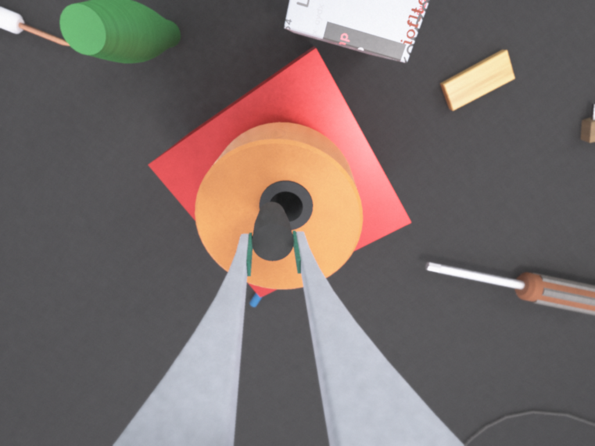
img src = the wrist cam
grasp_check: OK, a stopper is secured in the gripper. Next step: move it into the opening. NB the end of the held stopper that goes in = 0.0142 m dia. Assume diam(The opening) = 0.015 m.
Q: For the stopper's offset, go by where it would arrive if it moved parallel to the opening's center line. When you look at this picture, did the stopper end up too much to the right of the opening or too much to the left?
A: left
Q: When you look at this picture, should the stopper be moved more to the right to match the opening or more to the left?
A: right
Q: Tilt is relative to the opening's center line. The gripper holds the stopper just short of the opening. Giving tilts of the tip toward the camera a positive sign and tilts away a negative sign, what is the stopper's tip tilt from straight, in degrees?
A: -4°
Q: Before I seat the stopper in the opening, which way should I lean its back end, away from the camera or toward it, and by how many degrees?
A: Away from the camera, by 4 degrees.
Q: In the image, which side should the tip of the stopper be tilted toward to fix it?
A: Right
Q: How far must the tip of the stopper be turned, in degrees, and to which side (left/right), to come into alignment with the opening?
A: 6 degrees, right
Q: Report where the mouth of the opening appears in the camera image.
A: (286, 207)
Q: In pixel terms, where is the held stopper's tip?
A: (271, 213)
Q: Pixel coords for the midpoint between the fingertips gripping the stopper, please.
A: (272, 237)
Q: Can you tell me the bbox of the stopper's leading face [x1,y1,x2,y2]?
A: [259, 201, 284, 225]
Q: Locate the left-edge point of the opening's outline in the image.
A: (269, 204)
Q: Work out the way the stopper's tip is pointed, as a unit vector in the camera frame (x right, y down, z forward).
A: [-0.08, -0.41, 0.91]
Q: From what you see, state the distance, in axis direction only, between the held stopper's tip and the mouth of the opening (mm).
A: 7.0 mm
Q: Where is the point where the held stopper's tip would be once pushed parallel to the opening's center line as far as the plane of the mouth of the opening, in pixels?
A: (273, 206)
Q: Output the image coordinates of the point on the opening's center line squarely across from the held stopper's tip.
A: (285, 213)
